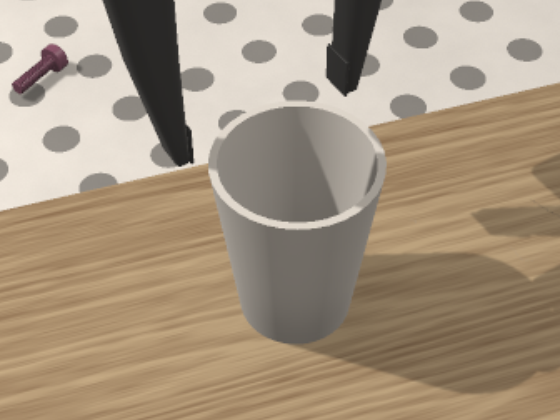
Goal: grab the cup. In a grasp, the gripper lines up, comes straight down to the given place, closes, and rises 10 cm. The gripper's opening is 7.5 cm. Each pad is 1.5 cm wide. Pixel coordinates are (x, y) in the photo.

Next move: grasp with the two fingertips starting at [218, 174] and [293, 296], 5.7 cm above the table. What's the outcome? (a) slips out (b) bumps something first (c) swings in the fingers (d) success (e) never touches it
d
